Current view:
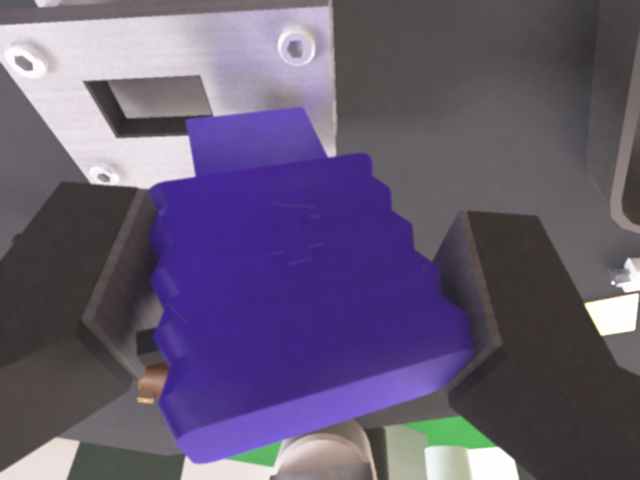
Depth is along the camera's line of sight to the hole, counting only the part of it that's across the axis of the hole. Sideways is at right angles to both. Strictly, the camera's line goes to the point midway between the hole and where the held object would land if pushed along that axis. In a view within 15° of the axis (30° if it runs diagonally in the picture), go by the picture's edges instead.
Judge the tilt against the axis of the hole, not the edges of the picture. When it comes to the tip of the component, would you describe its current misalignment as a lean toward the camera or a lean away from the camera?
Away
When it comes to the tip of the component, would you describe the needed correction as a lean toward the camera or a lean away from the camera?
Toward
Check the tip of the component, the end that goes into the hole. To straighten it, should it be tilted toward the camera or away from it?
Toward the camera
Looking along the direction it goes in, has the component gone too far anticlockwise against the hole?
No
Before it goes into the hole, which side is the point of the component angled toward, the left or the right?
It's angled toward the left.
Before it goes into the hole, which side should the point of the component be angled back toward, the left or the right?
It should be angled back toward the right.
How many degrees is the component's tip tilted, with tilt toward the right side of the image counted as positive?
-16°
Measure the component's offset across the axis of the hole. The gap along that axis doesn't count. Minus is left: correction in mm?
-17.4 mm
